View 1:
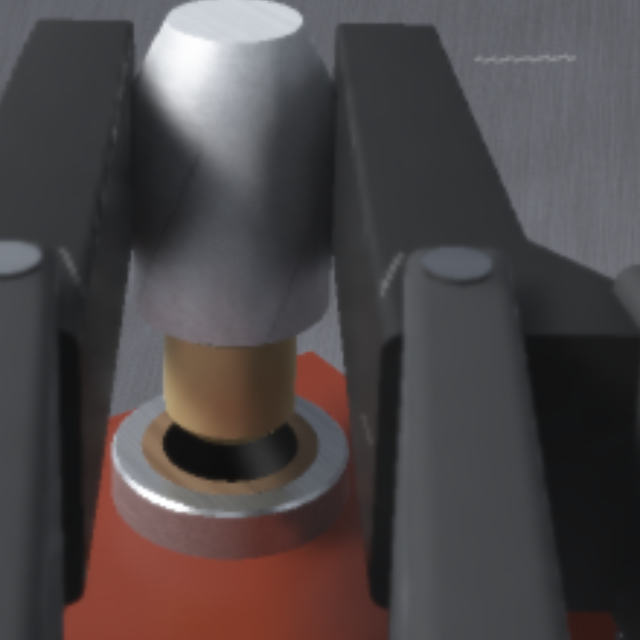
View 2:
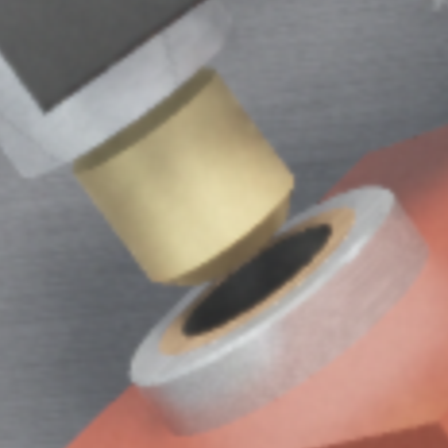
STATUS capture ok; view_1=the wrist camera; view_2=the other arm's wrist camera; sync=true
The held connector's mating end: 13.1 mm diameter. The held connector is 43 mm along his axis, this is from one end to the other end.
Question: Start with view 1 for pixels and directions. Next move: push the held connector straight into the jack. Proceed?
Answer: Yes. It's lined up and straight, so guide it straight in.
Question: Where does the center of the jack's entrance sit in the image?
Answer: (230, 443)
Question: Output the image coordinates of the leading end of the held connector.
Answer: (230, 419)
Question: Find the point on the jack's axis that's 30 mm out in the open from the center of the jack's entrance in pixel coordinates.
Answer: (233, 174)
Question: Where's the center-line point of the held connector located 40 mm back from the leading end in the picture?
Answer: (234, 48)
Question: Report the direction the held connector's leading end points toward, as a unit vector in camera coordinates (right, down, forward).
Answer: [-0.01, 0.94, 0.35]
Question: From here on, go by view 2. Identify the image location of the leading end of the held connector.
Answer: (236, 248)
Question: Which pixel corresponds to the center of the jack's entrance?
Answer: (257, 280)
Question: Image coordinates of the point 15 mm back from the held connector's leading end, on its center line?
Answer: (120, 88)
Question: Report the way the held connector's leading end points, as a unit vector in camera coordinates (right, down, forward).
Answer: [0.57, 0.80, 0.19]
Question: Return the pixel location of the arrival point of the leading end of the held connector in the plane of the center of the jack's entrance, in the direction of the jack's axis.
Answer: (259, 279)
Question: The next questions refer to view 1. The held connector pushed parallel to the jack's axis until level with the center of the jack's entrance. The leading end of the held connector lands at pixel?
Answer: (229, 443)
